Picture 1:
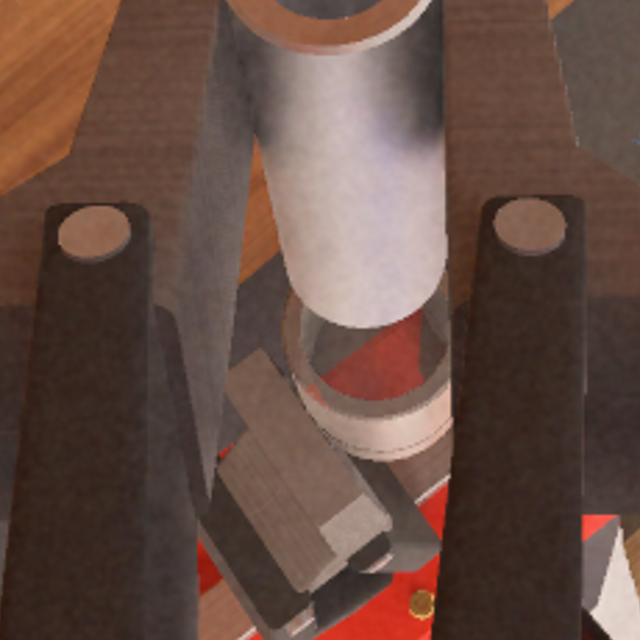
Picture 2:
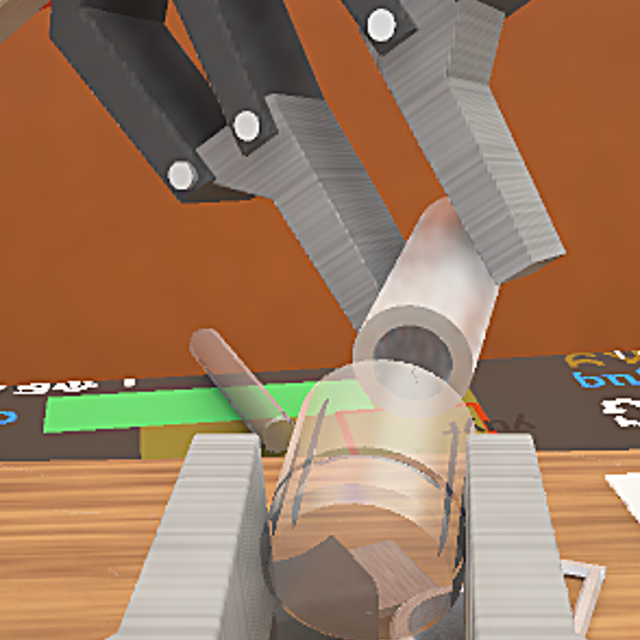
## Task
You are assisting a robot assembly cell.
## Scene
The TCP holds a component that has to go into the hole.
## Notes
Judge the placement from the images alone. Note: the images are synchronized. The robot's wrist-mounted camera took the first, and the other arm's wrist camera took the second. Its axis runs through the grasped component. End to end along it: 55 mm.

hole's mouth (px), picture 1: (375, 324)
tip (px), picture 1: (365, 251)
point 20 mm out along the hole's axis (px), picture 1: (368, 277)
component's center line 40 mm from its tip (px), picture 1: (342, 56)
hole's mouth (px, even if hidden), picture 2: (386, 436)
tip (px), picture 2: (412, 363)
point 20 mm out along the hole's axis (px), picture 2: (402, 358)
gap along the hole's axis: 21.9 mm
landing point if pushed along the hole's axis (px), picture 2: (396, 449)
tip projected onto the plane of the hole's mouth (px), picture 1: (373, 306)

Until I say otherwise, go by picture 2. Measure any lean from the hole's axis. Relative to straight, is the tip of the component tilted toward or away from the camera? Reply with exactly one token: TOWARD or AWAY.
TOWARD

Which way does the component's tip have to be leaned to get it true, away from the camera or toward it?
Away

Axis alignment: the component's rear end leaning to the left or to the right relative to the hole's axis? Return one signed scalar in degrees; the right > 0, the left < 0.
+5

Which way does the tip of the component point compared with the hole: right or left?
Left

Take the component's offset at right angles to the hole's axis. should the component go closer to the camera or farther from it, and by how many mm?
closer to the camera, 1.7 mm

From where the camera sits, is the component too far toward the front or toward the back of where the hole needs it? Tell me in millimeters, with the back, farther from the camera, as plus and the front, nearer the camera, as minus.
+1.7 mm

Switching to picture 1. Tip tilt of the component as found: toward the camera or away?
As found, the tip is tilted 8° toward the camera.

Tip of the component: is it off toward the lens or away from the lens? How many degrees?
Toward the lens, 8°
